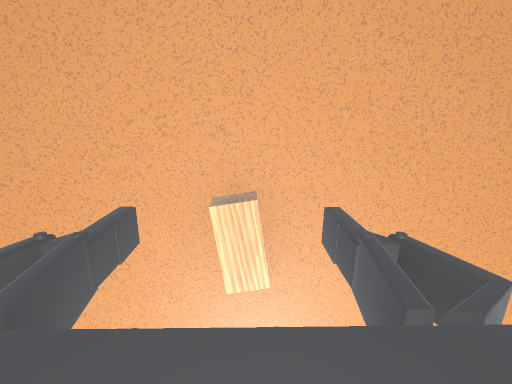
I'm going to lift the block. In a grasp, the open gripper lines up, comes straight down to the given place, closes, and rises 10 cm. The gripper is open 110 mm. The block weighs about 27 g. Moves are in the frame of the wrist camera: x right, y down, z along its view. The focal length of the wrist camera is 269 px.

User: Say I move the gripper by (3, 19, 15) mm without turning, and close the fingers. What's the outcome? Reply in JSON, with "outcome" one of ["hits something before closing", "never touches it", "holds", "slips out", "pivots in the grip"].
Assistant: {"outcome": "never touches it"}
